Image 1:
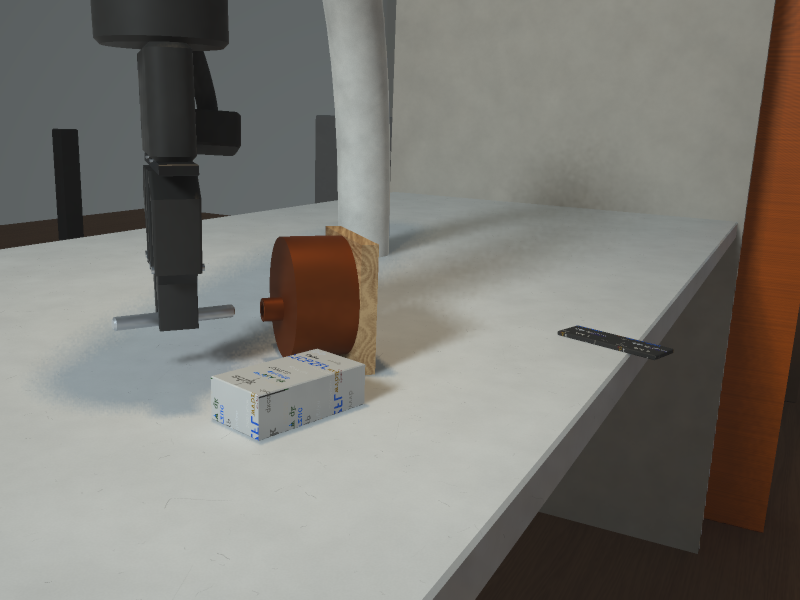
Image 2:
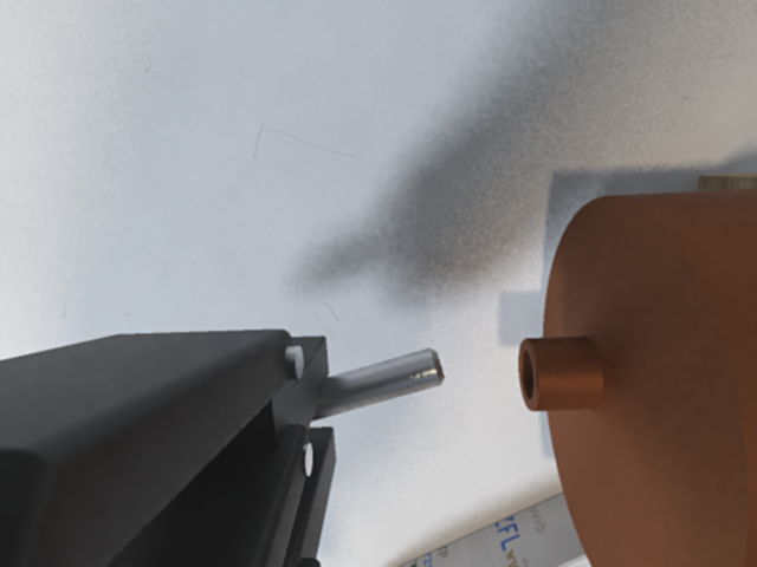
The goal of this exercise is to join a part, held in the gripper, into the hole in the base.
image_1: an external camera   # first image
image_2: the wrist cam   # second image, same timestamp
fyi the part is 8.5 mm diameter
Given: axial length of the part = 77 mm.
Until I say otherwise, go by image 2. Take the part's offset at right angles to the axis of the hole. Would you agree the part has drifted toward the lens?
Yes

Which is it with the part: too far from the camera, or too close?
Too close to the camera, 1 mm.

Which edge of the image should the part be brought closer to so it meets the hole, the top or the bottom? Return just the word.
bottom

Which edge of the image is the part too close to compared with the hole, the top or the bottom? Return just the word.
top

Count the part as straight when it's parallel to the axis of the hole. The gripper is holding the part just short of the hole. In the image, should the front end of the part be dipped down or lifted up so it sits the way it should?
down

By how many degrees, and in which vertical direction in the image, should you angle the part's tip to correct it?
14° down

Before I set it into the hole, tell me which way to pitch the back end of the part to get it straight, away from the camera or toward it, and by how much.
Toward the camera by 6°

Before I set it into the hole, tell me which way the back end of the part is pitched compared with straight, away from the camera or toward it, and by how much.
Away from the camera by 6°
